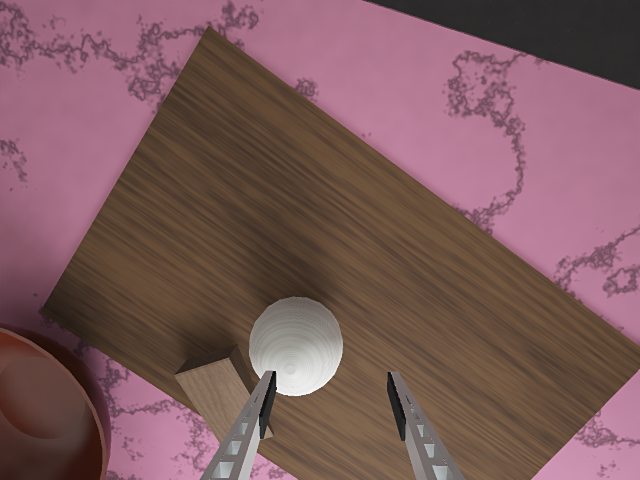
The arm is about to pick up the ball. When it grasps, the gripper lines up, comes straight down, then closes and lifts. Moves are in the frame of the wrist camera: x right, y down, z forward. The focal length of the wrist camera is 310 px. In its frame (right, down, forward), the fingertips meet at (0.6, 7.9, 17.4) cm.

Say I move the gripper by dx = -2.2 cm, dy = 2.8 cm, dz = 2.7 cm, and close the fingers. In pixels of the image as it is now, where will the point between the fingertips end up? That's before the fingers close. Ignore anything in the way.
(295, 404)

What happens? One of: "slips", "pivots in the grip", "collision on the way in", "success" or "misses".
misses

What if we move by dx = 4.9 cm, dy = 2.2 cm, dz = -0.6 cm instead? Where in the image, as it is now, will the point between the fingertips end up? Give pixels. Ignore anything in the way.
(422, 426)

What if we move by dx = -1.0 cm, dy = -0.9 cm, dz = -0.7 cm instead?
(312, 370)

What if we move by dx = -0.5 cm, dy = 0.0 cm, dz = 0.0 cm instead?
(321, 380)

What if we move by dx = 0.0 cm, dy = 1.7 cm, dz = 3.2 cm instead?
(329, 383)

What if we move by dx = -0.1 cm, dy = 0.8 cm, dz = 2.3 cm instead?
(328, 377)

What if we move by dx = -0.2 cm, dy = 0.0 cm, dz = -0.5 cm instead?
(329, 385)

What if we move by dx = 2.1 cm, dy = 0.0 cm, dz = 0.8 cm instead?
(366, 374)
